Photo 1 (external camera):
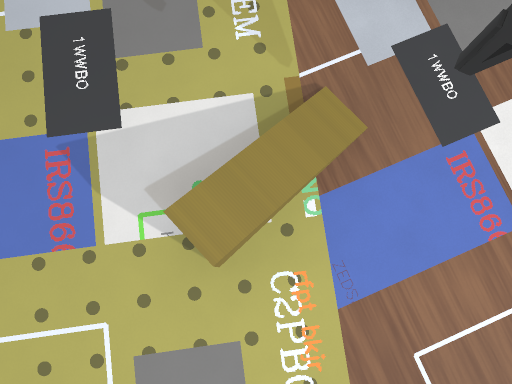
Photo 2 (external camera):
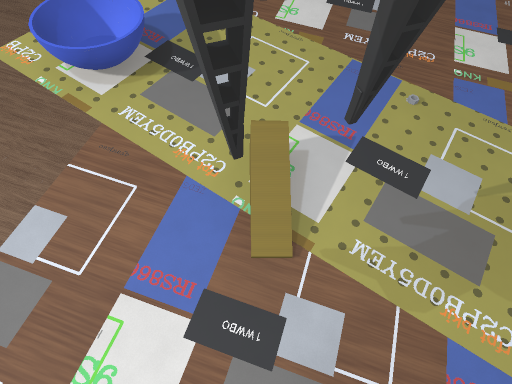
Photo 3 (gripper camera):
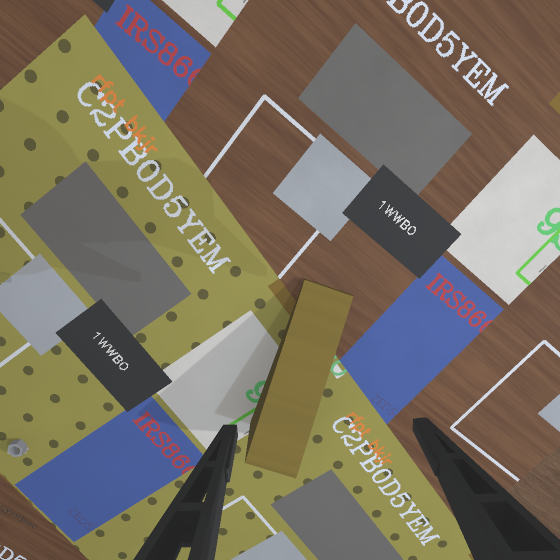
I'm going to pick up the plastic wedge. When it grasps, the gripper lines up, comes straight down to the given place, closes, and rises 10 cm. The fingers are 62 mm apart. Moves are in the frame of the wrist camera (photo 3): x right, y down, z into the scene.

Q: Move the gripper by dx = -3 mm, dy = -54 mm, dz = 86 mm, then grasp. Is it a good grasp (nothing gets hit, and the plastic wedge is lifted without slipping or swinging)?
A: No

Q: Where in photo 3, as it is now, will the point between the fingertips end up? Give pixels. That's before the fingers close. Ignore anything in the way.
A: (301, 276)

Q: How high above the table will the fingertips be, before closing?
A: 12 mm

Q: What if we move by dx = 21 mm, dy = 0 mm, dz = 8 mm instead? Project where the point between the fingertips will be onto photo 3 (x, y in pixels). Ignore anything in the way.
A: (377, 419)

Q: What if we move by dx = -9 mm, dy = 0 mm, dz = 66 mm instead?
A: (293, 380)

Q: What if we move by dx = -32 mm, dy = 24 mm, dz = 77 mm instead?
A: (251, 419)

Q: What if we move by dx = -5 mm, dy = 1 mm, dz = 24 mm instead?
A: (305, 409)
